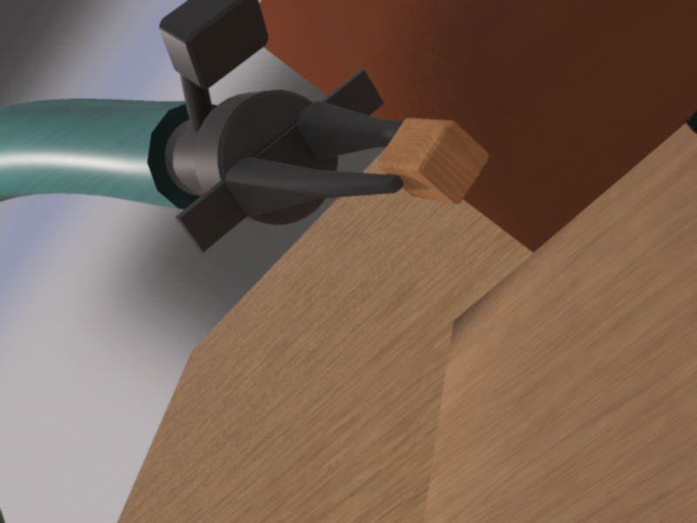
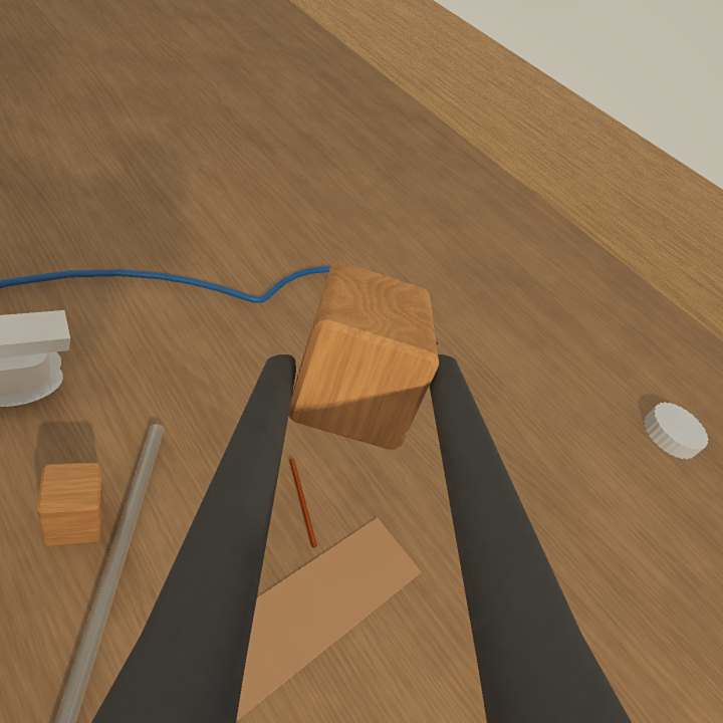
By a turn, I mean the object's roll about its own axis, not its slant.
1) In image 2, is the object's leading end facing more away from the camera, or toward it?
away

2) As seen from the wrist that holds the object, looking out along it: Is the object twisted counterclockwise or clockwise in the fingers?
clockwise
